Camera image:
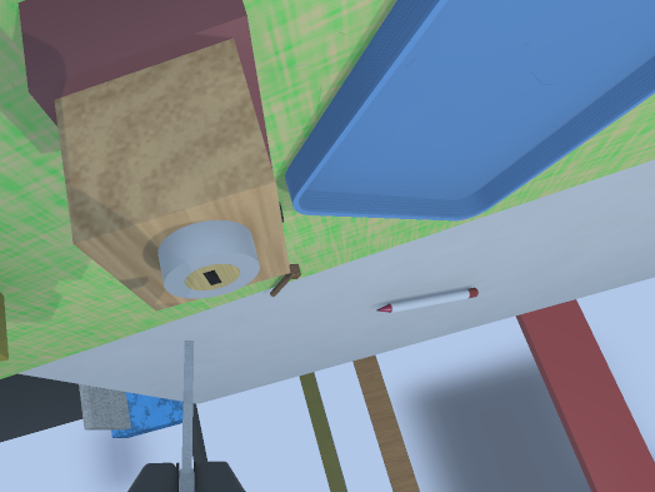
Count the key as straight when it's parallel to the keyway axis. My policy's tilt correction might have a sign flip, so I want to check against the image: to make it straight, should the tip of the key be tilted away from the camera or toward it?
The tip should be tilted away from the camera.
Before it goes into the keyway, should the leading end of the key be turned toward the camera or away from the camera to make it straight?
away
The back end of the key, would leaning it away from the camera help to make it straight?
No
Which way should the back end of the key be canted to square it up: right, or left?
It should be canted right.
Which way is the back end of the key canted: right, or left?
It's canted left.
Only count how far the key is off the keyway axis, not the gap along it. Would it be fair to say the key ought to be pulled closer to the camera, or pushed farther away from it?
pulled
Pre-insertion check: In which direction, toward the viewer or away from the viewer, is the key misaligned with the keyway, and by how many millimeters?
Away from the viewer, 10.6 mm
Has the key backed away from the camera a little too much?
Yes
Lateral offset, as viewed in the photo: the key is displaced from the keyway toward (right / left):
Left
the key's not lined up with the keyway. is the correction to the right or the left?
to the right
